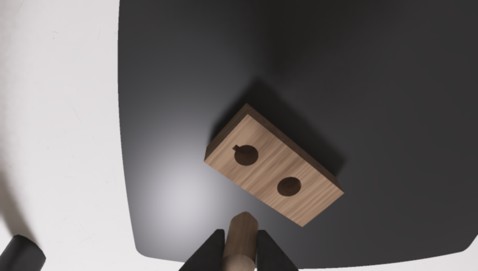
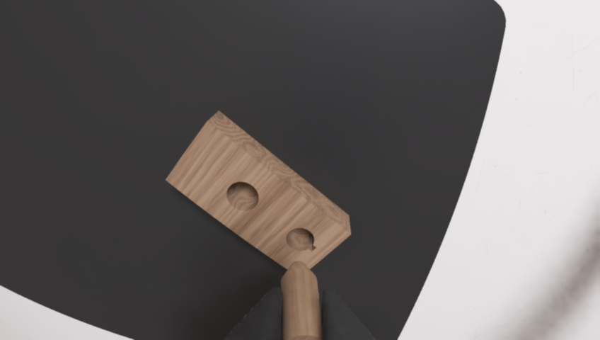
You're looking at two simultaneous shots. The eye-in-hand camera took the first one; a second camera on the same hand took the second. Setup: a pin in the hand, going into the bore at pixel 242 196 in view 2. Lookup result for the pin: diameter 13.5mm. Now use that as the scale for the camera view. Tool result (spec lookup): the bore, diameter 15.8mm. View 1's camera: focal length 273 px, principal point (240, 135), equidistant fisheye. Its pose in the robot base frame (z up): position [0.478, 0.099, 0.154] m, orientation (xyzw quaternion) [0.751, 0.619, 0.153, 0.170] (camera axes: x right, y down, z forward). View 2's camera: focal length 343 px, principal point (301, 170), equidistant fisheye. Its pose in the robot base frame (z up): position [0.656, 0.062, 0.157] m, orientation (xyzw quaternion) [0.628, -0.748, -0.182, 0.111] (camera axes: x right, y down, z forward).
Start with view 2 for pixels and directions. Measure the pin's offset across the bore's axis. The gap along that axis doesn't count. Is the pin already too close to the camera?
No
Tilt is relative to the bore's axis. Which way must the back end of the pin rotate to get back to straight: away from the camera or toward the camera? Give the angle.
Toward the camera, 6°
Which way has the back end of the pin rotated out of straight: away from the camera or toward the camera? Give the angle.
Away from the camera, 6°
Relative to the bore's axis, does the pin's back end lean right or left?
right
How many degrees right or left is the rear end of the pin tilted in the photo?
9° right.
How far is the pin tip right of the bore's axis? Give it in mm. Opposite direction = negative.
31
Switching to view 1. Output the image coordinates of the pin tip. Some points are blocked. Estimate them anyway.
(245, 215)
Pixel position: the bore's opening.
(289, 186)
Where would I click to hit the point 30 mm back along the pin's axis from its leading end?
(239, 256)
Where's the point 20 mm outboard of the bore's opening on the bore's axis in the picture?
(294, 207)
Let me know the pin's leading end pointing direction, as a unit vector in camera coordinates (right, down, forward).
[0.10, -0.31, 0.95]
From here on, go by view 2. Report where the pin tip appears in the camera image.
(297, 265)
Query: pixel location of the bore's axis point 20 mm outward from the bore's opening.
(232, 219)
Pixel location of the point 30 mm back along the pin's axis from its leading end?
(302, 331)
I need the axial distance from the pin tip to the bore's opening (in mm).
36 mm
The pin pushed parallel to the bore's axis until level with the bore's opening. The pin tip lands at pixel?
(303, 216)
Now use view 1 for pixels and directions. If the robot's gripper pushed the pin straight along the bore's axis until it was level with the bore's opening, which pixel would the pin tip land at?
(243, 175)
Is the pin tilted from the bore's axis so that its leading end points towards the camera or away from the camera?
away
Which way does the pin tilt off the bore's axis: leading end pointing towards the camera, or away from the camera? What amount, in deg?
away, 10 degrees
